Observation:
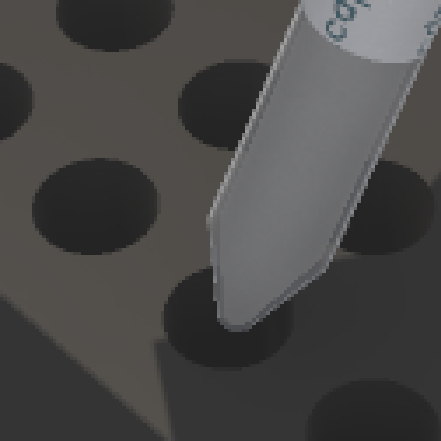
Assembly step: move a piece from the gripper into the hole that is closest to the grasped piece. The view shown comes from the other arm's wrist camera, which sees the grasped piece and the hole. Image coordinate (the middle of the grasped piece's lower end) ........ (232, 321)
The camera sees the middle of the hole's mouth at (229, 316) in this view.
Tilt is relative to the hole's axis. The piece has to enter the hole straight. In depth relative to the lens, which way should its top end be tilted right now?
Toward the lens

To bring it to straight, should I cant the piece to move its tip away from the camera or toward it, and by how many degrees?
Tip away from the camera, 9°

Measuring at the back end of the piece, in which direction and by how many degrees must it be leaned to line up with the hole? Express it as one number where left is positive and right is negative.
+20°

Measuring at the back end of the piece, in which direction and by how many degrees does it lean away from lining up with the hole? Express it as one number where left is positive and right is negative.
-20°

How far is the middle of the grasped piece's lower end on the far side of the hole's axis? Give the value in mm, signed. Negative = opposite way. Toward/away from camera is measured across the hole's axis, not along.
-2

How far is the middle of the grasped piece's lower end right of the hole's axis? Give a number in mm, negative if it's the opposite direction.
0

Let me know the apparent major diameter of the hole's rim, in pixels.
132 px

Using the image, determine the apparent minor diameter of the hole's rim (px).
104 px

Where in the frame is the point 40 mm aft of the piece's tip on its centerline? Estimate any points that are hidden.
(343, 70)

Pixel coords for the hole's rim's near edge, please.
(230, 369)

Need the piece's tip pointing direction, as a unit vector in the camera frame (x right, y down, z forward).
[-0.36, 0.82, 0.44]

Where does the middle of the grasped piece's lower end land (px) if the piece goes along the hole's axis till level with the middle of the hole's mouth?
(233, 325)
